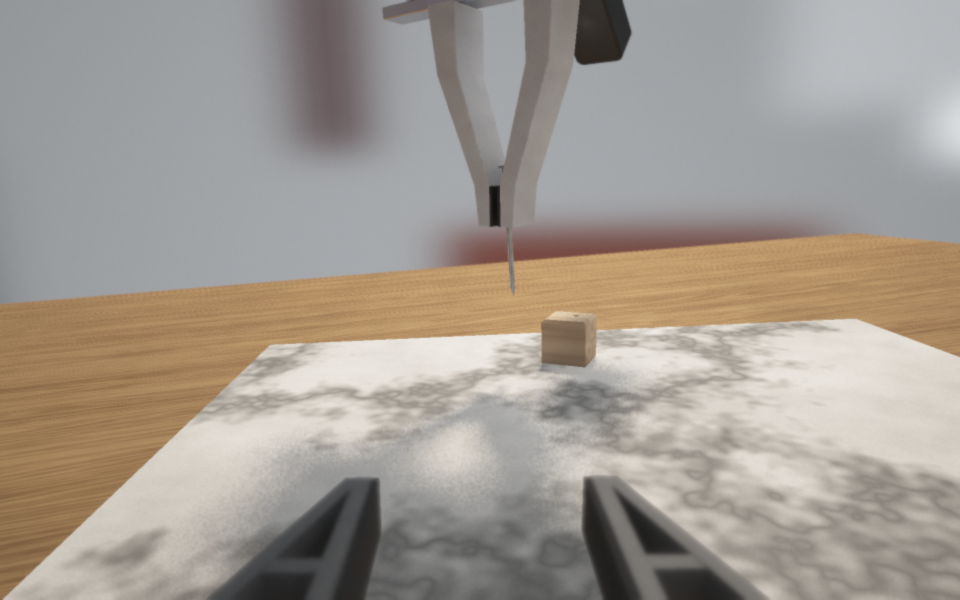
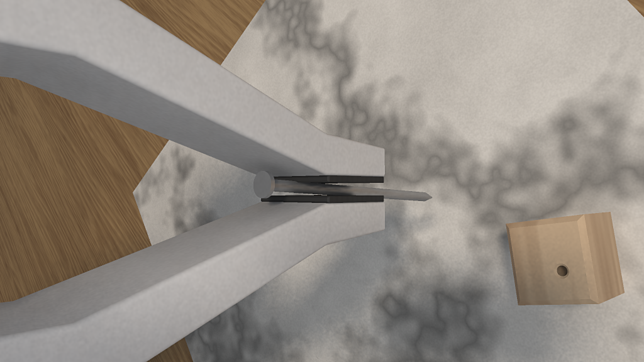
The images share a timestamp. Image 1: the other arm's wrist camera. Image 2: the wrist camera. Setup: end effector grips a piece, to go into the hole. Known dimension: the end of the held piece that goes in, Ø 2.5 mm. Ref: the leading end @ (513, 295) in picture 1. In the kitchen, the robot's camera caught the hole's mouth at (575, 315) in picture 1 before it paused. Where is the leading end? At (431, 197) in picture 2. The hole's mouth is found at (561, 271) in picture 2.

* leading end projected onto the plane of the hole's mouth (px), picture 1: (514, 324)
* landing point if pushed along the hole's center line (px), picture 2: (458, 196)
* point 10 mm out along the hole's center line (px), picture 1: (575, 296)
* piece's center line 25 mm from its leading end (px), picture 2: (377, 193)
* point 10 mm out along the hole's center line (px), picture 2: (546, 275)
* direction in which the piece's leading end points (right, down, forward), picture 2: [0.69, 0.06, 0.72]
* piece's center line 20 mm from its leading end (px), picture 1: (510, 255)

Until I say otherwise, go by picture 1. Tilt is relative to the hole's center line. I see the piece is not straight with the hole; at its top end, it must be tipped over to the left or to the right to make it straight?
It must be tipped to the right.

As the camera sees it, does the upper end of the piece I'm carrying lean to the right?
No

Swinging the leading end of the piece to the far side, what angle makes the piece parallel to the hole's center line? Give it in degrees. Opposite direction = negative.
+1

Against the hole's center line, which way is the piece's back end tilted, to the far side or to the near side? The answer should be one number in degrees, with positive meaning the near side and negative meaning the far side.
-1

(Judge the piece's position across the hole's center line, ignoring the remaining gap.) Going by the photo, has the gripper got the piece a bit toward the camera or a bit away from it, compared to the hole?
A bit toward the camera, 17.8 mm.
